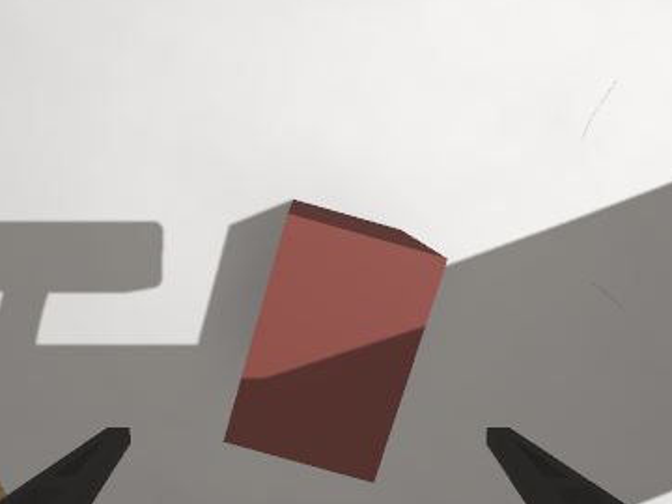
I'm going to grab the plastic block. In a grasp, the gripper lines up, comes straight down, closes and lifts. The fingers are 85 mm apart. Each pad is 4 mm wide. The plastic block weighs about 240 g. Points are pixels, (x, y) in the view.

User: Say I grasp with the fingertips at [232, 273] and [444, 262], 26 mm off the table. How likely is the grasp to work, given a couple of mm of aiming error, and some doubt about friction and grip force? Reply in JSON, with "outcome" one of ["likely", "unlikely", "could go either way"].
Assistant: {"outcome": "likely"}
